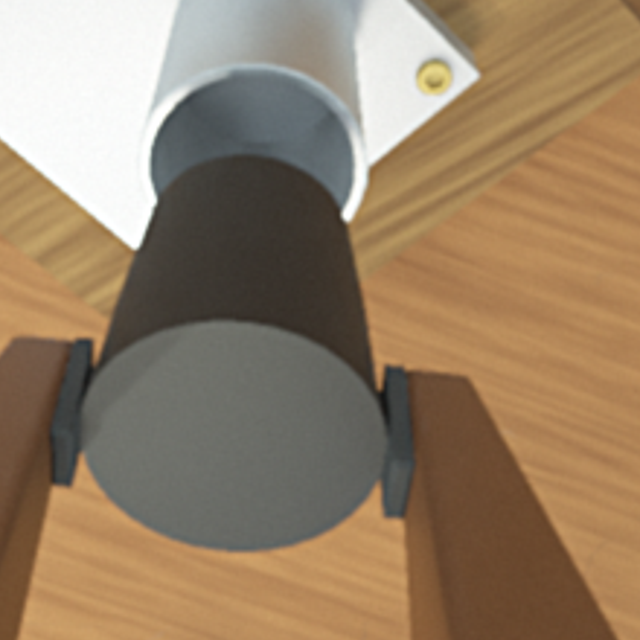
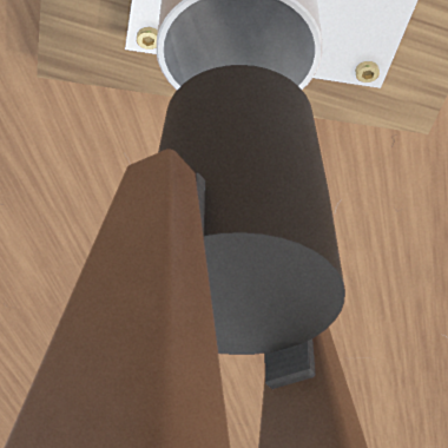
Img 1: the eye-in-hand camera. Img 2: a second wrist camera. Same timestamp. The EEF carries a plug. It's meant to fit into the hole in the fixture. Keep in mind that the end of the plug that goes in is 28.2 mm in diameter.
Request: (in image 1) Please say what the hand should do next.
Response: It's lined up and straight, so guide it straight in.
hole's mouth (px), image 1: (250, 171)
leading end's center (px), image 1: (246, 244)
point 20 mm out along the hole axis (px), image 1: (244, 250)
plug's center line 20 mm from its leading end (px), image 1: (238, 343)
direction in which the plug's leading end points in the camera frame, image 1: [0.10, -0.53, 0.84]
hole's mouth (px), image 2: (239, 53)
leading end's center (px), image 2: (239, 120)
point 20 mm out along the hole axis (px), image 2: (239, 127)
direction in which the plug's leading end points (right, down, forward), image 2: [0.01, -0.67, 0.75]
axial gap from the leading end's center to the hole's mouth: 18.5 mm
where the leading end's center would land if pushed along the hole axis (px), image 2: (239, 52)
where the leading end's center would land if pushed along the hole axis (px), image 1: (252, 172)
